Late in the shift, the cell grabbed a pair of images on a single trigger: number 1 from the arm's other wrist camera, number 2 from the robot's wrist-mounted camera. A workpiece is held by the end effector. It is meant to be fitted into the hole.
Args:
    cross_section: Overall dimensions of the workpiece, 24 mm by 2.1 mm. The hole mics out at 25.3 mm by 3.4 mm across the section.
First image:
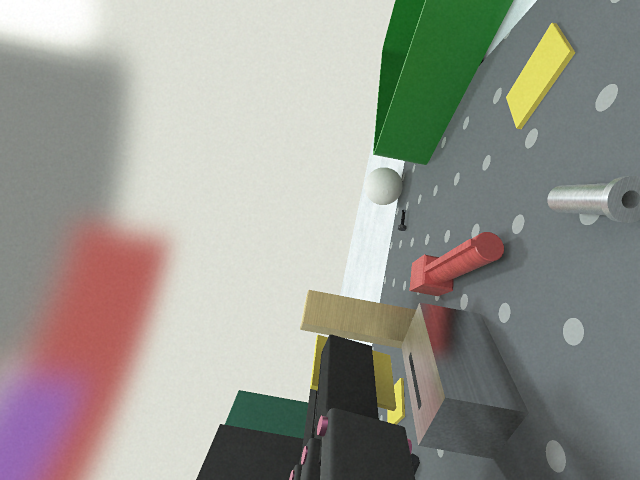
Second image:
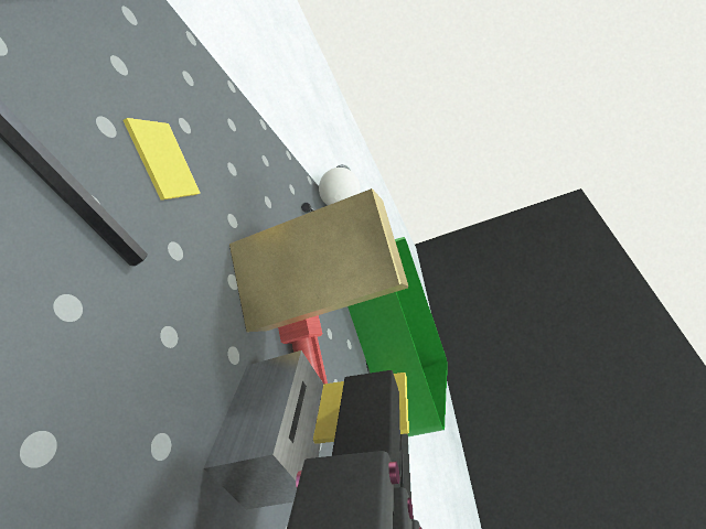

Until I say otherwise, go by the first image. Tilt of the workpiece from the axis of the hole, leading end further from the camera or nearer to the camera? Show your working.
If it were straight, the workpiece would be seen about 74° from end-on
It's seen about 69° from end-on
Its tail end leans 74 - 69 = 5° nearer to the camera, so its leading end points further from the camera
Answer: Further

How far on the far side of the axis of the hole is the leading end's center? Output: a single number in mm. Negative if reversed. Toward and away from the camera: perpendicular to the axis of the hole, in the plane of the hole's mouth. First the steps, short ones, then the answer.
The first image: leading end at (392, 381), hole at (414, 378)
The second image: leading end at (319, 411), hole at (298, 409)
Let g be the gap along the axis, d the offset away from the first image's camera, and s the offset downward in the first image
s ≈ 2.4 mm
In the first image it looks 8.2 mm out along the axis: 0.94 g + 0.33 d = 8.2
In the second image it looks 2.3 mm across the axis (down is positive): -0.99 d + 0.11 s = 2.3
Solving: g = 9.4 mm, d = -2.1 mm
Answer: -2.1

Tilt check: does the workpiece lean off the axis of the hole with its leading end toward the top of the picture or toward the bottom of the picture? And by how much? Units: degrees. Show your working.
Leading end at (392, 381)
30 mm back along its center line: (318, 360)
If it were straight, that would be at (316, 367)
The difference has a component of 7.0 px toward the top of the picture
At about 2.76 px/mm, that's 7.0 / 2.76 = 2.5 mm
Its tail end leans asin(2.5 / 30) = 5° that way, so its leading end points toward the bottom of the picture
Answer: Down, 5°

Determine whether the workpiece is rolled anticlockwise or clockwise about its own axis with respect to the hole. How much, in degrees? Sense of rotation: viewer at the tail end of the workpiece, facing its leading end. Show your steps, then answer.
Across its leading end, its midline runs from (389, 356) to (395, 409)
Matched to the hole, that would run from (389, 357) to (395, 409)
So it's rolled about 1° clockwise
Answer: Clockwise, 1°
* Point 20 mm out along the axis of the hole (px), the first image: (365, 369)
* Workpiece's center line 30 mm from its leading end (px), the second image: (401, 401)
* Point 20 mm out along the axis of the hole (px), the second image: (346, 398)
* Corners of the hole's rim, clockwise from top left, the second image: (302, 380), (306, 386), (293, 443), (288, 437)
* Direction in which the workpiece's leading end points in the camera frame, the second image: [-0.96, 0.20, 0.21]
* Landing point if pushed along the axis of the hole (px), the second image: (296, 417)
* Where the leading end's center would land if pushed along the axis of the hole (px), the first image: (415, 385)

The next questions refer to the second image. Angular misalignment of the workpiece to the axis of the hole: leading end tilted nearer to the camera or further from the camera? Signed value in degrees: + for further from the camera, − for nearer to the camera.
-5

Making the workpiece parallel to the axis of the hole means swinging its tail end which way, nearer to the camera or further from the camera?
Nearer
